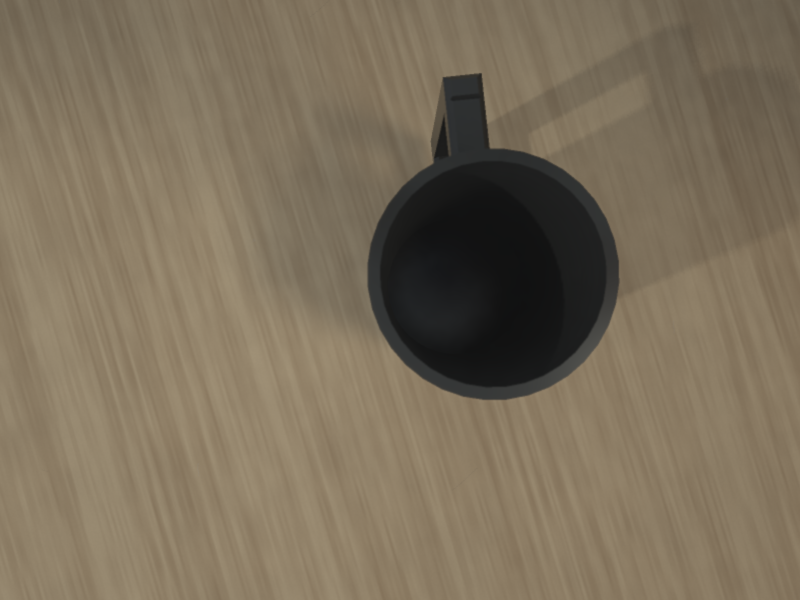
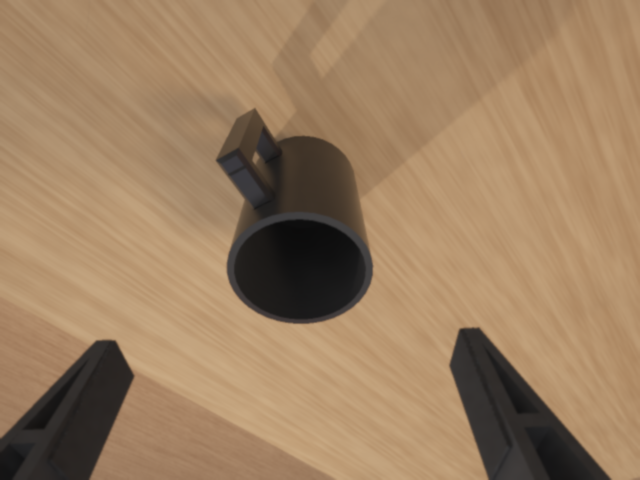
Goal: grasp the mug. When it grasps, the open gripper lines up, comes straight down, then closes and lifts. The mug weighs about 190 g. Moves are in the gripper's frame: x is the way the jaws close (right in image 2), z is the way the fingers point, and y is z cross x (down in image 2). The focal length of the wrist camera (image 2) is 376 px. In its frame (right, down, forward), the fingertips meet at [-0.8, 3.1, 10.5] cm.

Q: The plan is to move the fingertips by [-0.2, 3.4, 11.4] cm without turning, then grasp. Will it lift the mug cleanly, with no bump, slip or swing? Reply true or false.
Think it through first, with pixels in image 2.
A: Open fingertips: [222, 230] and [379, 224]
Their height above the table: 4.4 cm
Way in: clear.
The fingers overlap it by 4.5 cm from their tips.
Width at the pads: 6.8 cm
Once gripped, the pads press on it head-on.
Weight: about 190 g
Center of mass: [296, 209], 1.0 cm horizontally from the middle of where it's gripped
The pads can hold that.
Answer: true
